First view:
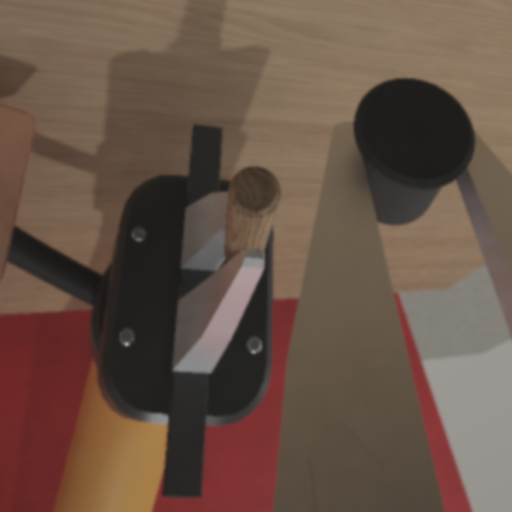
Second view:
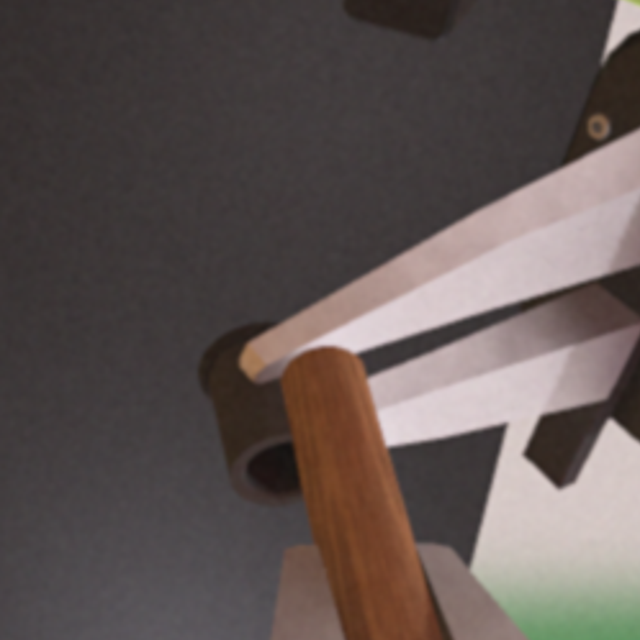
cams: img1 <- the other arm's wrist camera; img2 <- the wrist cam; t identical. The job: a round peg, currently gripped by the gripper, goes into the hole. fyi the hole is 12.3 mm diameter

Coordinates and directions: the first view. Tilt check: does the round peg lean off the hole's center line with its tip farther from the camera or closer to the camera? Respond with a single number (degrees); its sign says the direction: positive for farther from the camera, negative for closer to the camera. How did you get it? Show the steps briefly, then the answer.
Tip at (255, 190)
50 mm back along its center line: (244, 245)
If it were straight, that would be at (252, 260)
The difference has a component of 11.4 px farther from the camera
At about 3.85 px/mm, that's 11.4 / 3.85 = 3.0 mm
Its tail end leans asin(3.0 / 50) = 3° that way, so its tip points closer to the camera
Final answer: -3
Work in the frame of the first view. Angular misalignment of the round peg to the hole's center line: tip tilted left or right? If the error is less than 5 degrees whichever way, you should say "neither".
neither
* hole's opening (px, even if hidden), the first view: (389, 181)
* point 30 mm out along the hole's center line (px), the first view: (366, 230)
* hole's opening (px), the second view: (285, 471)
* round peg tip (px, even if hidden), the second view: (321, 370)
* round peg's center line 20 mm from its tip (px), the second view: (348, 484)
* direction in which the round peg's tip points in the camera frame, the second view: [-0.01, -0.65, 0.76]
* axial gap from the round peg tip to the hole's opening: 4.9 mm
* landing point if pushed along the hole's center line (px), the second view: (312, 345)
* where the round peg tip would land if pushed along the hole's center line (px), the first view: (255, 180)
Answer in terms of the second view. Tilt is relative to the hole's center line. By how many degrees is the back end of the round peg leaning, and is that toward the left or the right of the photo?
3°, toward the left.
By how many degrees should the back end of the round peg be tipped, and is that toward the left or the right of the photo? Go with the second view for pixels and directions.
3°, toward the right.
